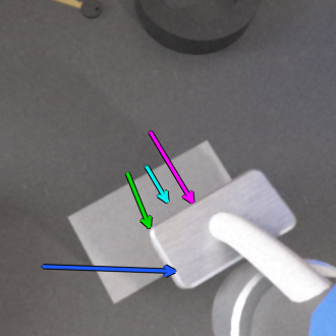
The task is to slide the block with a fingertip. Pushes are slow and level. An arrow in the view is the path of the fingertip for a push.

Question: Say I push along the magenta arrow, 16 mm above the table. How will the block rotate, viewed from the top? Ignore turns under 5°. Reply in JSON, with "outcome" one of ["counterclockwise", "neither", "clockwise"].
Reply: {"outcome": "clockwise"}
